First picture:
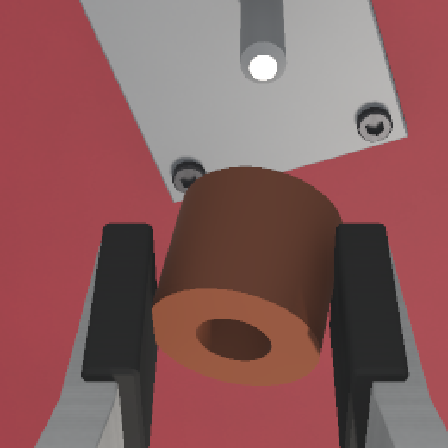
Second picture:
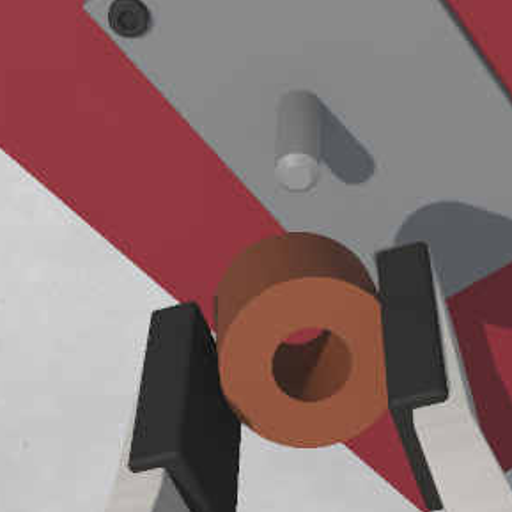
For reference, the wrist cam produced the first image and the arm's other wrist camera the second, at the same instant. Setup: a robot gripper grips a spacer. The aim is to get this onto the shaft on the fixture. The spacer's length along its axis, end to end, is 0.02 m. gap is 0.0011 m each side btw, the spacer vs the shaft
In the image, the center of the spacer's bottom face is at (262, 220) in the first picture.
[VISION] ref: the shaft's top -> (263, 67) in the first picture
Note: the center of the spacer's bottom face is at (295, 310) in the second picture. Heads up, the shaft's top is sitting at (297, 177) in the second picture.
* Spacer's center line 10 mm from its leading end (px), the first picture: (248, 279)
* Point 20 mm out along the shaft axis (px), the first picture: (265, 135)
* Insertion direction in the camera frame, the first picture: [0.00, -0.67, 0.75]
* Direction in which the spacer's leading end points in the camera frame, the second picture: [-0.11, -0.39, 0.91]
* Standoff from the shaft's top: 38 mm
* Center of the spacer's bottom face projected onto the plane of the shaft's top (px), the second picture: (296, 164)
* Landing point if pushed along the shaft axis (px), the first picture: (259, 80)

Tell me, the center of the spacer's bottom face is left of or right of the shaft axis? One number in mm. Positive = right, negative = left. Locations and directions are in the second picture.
0

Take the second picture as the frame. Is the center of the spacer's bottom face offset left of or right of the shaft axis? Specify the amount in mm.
0 mm

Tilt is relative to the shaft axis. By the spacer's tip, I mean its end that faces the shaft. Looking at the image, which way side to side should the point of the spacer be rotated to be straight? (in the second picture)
Right

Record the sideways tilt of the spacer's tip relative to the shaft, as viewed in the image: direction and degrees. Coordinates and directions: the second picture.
Left, 6°

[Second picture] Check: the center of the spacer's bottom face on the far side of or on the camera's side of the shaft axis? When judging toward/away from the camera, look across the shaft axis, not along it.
Camera's side

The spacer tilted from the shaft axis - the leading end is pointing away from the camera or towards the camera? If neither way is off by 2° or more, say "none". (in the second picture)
Away

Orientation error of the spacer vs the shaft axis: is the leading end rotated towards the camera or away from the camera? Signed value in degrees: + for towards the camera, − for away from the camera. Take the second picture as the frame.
-19

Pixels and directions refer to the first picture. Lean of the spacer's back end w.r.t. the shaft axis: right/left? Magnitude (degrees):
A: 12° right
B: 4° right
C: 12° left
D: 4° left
C

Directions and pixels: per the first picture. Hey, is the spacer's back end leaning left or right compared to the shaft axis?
Left
